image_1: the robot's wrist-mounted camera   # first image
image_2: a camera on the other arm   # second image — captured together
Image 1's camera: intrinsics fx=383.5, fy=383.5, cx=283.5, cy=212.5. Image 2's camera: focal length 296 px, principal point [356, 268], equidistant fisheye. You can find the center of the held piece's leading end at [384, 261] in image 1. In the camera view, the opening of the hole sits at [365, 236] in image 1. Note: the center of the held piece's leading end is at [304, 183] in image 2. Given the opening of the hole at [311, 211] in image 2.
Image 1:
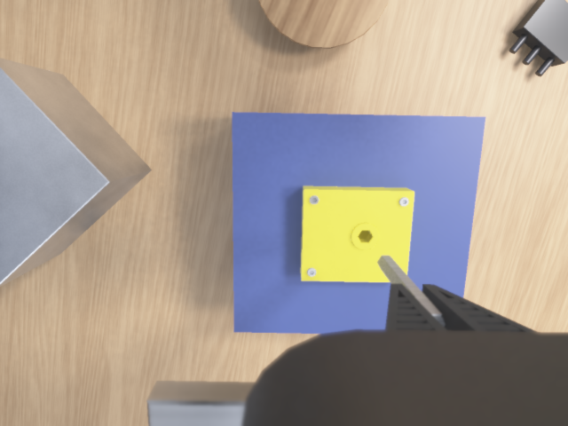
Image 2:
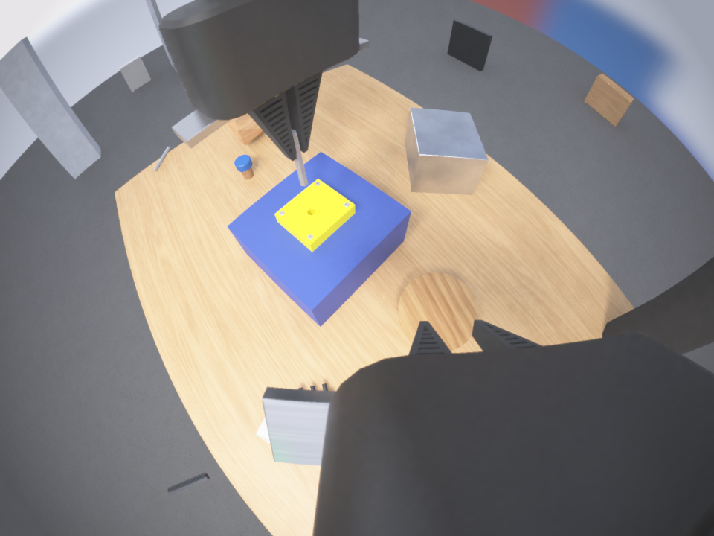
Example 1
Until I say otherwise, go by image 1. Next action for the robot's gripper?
It's lined up and straight, so slide it straight in.
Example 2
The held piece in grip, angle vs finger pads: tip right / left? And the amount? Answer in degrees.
0°
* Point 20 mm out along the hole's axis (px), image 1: [373, 247]
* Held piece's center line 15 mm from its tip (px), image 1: [394, 274]
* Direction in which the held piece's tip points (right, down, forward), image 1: [0.00, -0.20, 0.98]
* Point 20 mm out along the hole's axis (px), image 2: [308, 198]
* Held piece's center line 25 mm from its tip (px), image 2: [299, 162]
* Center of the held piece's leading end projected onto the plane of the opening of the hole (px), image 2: [310, 211]
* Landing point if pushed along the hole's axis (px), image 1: [365, 237]
